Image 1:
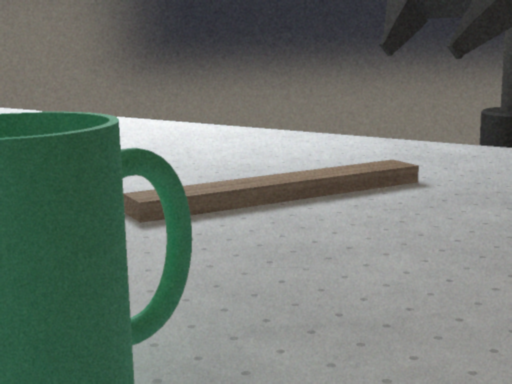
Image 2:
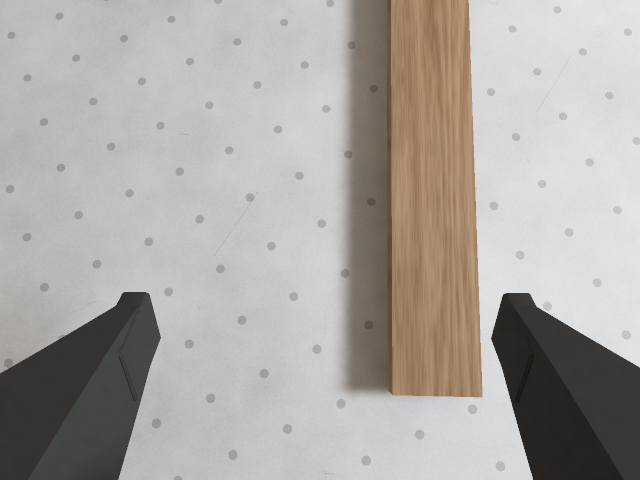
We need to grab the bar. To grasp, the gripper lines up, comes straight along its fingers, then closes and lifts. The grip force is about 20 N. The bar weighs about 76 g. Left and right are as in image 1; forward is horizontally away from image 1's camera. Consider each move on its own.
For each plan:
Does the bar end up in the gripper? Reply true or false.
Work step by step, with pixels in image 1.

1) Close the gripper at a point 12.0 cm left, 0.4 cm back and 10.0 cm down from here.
Open fingertips: (241, 176) and (287, 192)
Their height above the table: 1.0 cm
Way in: clear.
The fingers overlap it by 1.2 cm from their tips.
Width at the pads: 3.4 cm
Once gripped, the pads press on it head-on.
Weight: about 76 g
Center of mass: (281, 187)
The pads can hold that.
Answer: true

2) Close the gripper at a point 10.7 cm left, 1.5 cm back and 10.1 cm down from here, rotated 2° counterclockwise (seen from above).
Open fingertips: (255, 180) and (306, 196)
Their height above the table: 0.9 cm
Way in: clear.
The fingers overlap it by 1.3 cm from their tips.
Width at the pads: 3.5 cm
Once gripped, the pads press on it head-on.
Weight: about 76 g
Center of mass: (281, 187)
The pads can hold that.
Answer: true

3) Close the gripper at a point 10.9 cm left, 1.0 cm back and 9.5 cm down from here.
Open fingertips: (254, 171) and (302, 186)
Their height above the table: 1.5 cm
Way in: clear.
The fingers overlap it by 0.4 cm from their tips.
Width at the pads: 3.4 cm
Once gripped, the pads press on it head-on.
Weight: about 76 g
Center of mass: (281, 187)
The pads can hold that.
Answer: true

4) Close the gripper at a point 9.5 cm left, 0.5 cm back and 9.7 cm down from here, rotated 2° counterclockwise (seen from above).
Open fingertips: (270, 172) and (322, 187)
Their height above the table: 1.3 cm
Way in: clear.
The fingers overlap it by 0.8 cm from their tips.
Width at the pads: 3.5 cm
Once gripped, the pads press on it about 5° from head-on.
Weight: about 76 g
Center of mass: (281, 187)
The pads can hold that.
Answer: true
